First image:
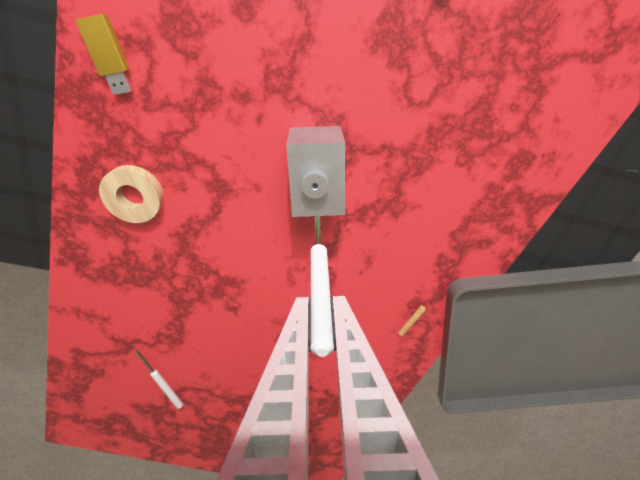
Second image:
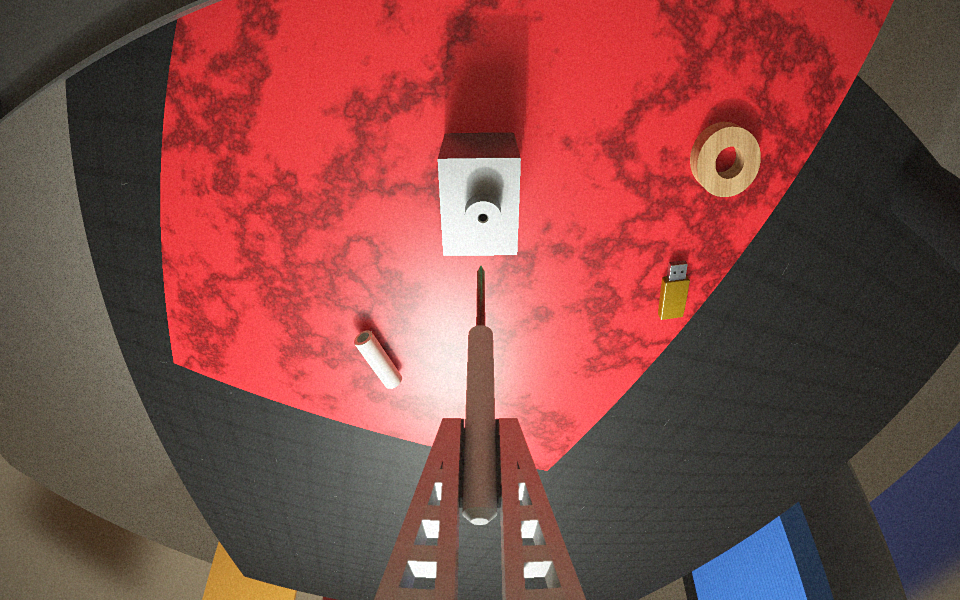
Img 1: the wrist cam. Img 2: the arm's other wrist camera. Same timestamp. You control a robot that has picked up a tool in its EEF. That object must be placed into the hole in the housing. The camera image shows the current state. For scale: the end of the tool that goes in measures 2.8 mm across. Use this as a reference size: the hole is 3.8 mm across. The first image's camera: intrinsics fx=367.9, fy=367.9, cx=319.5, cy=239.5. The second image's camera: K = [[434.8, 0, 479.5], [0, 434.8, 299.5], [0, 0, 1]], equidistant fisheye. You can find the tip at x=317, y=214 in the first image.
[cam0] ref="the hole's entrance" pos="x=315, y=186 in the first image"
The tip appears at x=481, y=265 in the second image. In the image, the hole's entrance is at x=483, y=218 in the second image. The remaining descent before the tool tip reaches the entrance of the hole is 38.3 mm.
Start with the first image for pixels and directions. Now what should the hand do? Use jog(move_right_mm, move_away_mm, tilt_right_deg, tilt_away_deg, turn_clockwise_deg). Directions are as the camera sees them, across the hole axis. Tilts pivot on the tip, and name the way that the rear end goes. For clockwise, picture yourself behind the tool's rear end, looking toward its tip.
jog(-1.0, 0.0, 0, 0, 0)
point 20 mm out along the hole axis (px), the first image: x=315, y=199
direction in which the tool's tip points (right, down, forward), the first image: [-0.02, -0.51, 0.86]
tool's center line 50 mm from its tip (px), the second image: x=480, y=365
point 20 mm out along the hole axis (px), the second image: x=483, y=240
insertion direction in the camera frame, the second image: [0.00, -0.61, 0.79]
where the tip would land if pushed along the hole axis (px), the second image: x=480, y=218
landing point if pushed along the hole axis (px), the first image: x=316, y=186

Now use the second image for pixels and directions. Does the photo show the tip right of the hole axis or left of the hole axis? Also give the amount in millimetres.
left, 1.0 mm

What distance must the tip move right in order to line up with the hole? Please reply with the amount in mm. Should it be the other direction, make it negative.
1.0
